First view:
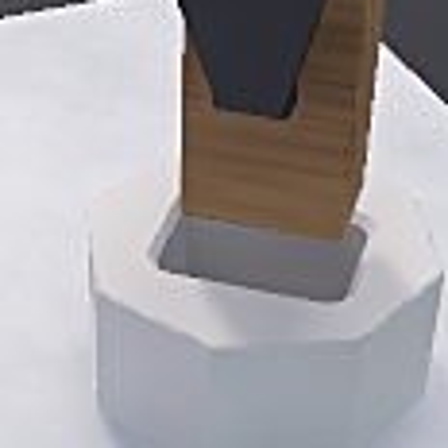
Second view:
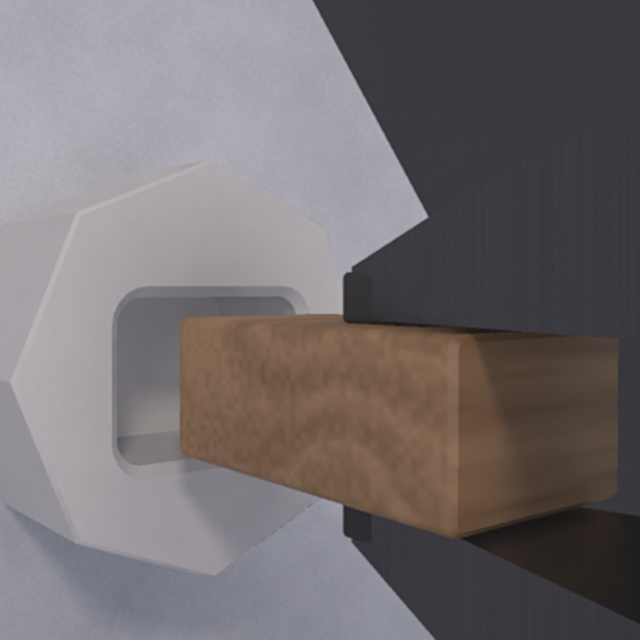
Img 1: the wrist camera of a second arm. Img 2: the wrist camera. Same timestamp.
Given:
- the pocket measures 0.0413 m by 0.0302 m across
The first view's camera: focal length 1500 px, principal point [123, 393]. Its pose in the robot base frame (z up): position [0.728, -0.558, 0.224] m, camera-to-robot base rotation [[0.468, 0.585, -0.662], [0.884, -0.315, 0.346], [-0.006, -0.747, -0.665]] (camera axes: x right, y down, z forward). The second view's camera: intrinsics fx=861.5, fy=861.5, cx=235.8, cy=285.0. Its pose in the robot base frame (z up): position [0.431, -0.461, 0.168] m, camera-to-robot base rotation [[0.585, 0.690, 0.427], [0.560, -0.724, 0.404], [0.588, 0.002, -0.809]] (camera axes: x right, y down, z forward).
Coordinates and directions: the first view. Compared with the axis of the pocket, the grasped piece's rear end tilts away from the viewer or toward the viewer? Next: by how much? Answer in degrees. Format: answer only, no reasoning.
0°

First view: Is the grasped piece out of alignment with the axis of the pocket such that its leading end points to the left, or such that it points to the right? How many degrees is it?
0°
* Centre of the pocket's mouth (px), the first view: [263, 241]
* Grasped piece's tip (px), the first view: [272, 199]
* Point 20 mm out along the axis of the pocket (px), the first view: [269, 161]
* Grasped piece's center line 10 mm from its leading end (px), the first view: [275, 159]
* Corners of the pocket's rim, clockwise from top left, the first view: [191, 186], [373, 219], [343, 300], [150, 263]
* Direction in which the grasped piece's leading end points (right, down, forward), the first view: [0.01, 0.75, 0.67]
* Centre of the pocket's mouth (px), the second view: [219, 377]
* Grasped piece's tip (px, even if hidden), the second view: [258, 380]
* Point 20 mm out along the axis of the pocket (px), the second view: [286, 387]
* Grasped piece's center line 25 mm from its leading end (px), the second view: [356, 395]
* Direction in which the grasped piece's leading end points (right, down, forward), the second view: [-0.59, -0.01, 0.81]
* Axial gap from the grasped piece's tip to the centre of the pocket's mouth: 11 mm
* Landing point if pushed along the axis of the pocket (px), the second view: [224, 375]
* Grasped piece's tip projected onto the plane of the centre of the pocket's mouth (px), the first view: [269, 241]

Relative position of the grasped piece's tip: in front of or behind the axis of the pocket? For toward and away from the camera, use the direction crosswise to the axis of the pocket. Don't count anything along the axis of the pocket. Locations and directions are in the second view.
Behind

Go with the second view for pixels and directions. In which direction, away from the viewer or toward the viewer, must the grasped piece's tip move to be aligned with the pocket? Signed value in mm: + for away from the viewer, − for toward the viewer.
-1
